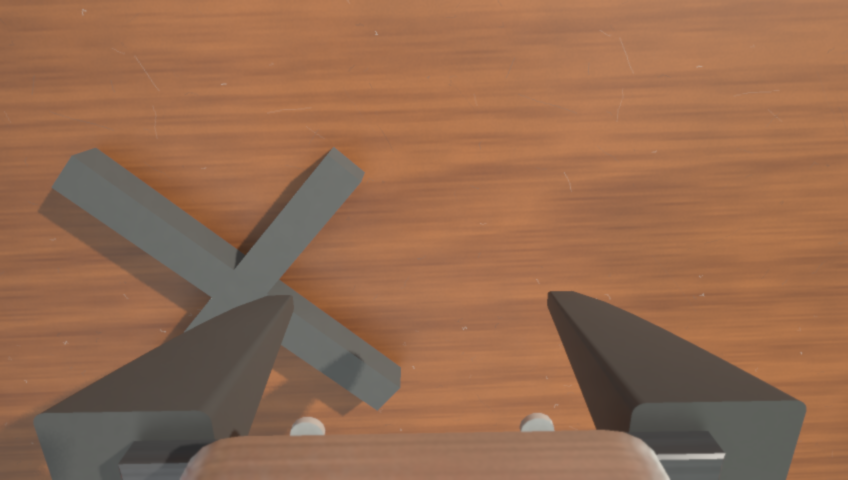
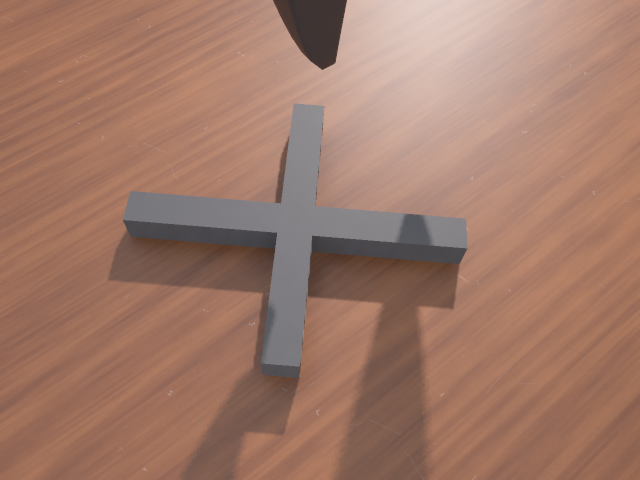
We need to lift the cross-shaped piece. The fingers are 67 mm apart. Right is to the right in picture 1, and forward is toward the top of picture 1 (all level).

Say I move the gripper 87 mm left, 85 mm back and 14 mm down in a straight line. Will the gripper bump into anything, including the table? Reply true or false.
false
